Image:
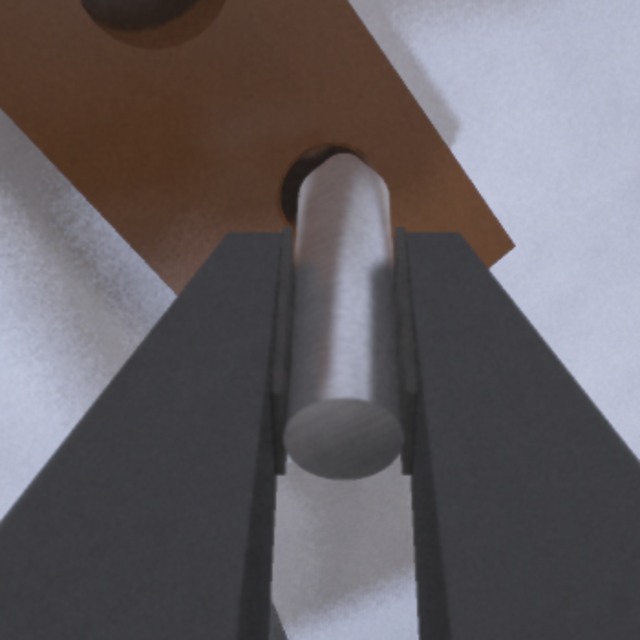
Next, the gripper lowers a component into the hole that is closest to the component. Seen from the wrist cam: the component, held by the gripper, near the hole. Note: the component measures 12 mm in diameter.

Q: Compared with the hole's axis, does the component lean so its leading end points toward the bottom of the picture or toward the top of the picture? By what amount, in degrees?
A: 15.1° up
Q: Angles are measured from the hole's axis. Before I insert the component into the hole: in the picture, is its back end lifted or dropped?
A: Dropped
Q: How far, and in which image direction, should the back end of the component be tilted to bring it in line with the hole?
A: 18.3° to the right
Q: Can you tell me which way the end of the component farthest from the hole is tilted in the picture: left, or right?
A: Left
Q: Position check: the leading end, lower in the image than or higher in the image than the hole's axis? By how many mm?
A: 5.8 mm higher
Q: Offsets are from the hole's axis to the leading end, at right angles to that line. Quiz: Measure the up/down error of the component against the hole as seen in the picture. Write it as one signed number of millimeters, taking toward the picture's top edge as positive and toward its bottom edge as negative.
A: +5.8 mm
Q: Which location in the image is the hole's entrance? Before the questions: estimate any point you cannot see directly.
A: (329, 195)
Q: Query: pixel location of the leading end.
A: (343, 170)
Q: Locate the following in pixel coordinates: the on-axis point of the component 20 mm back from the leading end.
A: (343, 258)
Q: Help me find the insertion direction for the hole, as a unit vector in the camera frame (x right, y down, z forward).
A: [-0.33, -0.35, 0.88]
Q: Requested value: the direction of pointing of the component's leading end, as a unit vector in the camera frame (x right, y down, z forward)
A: [0.00, -0.60, 0.80]
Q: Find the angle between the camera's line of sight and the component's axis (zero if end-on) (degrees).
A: 32.7
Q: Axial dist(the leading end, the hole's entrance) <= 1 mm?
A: No
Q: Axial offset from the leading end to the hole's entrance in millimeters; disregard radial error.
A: 6.8 mm
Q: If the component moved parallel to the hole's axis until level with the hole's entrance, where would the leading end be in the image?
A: (328, 156)
